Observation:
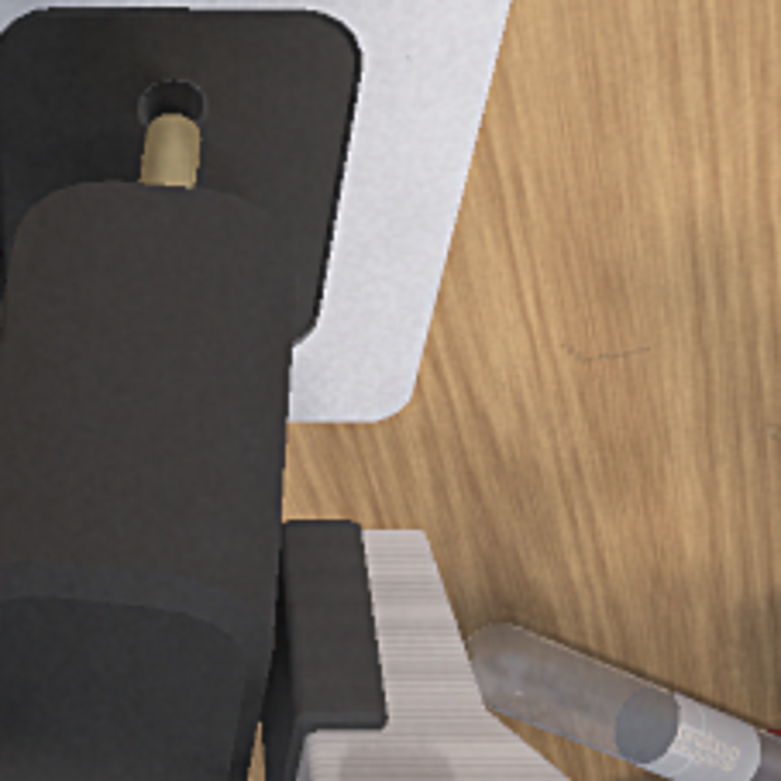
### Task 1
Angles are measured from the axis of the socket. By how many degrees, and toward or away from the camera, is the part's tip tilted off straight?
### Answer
4 degrees, toward the camera.

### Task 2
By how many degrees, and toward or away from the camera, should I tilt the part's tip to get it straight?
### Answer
4 degrees, away from the camera.

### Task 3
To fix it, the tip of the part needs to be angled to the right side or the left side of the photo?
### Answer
It needs to be angled to the left side.
